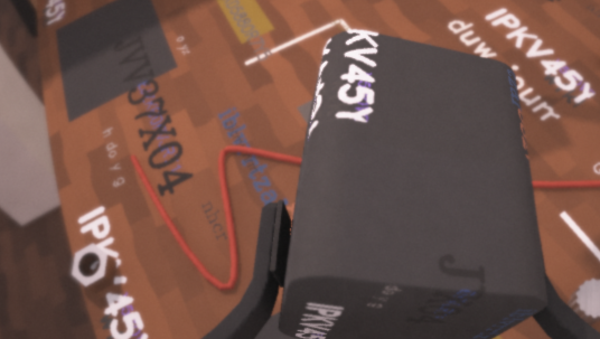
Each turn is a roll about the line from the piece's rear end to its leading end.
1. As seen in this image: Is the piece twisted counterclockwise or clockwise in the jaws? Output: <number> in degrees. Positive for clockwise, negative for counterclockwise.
16
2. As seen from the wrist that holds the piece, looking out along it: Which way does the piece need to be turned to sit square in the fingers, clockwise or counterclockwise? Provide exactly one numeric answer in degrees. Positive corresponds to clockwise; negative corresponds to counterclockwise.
-16
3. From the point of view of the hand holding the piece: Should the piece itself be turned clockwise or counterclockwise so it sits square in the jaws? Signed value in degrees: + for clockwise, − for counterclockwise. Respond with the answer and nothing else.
-16
